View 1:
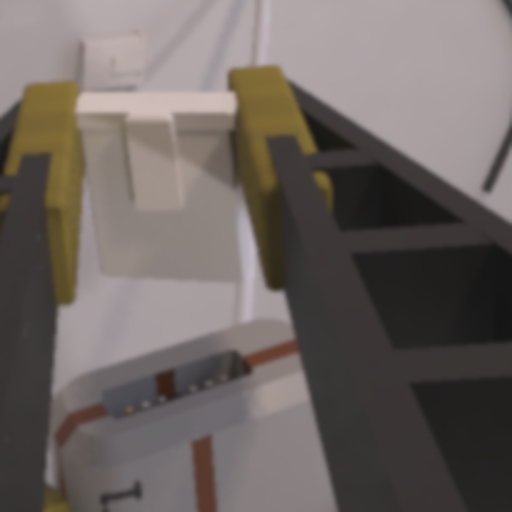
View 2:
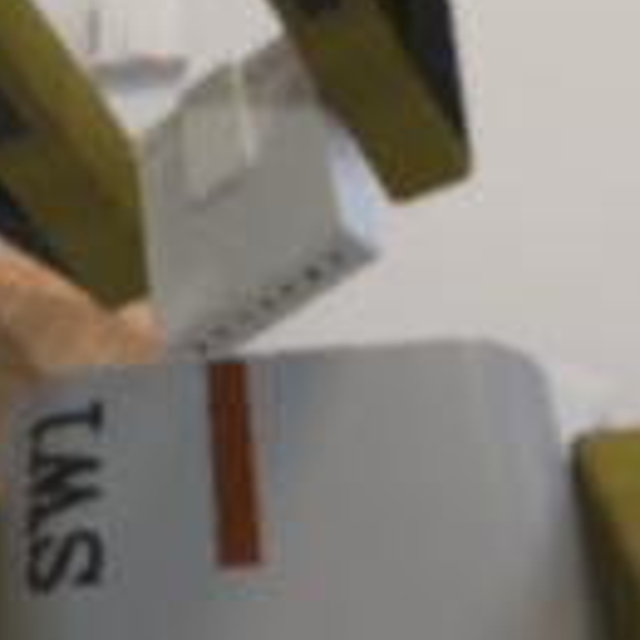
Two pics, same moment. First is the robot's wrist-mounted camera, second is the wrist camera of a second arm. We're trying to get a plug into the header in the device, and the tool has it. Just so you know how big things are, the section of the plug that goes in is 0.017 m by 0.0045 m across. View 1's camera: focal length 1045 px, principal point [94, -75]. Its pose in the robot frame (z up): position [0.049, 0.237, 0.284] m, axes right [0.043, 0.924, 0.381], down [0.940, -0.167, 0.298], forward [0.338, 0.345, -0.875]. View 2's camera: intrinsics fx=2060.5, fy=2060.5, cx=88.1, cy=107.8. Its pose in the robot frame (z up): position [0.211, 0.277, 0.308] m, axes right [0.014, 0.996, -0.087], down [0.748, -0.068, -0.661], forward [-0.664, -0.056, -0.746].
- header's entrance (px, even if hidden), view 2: [237, 405]

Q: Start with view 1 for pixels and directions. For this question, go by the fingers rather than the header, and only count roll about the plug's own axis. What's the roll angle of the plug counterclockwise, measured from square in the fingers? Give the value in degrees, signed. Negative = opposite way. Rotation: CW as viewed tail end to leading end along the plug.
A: -15
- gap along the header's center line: 12 mm
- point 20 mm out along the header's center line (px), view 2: [221, 186]
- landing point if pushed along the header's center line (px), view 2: [279, 439]

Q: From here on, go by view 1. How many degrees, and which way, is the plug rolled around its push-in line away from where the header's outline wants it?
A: 37° clockwise.

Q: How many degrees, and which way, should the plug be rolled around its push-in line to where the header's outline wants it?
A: 37° counterclockwise.
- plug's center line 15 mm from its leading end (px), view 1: [160, 153]

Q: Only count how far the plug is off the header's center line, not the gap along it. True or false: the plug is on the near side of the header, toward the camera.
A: False

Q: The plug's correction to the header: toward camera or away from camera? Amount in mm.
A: Toward camera, 4 mm.
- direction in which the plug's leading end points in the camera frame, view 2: [0.05, 0.66, -0.75]
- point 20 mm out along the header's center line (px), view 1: [163, 225]
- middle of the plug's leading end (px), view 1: [175, 270]
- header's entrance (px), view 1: [177, 382]
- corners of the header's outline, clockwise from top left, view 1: [96, 392], [235, 347], [256, 372], [113, 421]

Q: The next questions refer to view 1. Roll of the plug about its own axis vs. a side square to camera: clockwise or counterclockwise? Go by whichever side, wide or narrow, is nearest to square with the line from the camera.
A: clockwise
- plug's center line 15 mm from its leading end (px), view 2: [243, 155]
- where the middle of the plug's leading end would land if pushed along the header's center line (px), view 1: [182, 358]
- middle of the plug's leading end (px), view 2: [267, 304]

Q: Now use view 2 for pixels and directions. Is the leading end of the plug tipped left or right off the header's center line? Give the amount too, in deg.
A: 3 degrees right

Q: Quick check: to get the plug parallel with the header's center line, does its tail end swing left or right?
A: right
